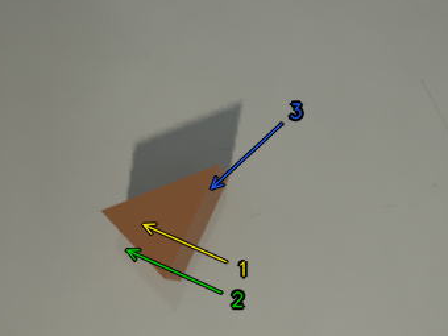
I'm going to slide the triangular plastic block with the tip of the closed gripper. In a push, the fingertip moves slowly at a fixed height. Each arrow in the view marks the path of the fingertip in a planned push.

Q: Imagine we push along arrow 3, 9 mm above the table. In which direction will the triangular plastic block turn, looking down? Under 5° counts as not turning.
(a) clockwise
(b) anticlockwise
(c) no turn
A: c
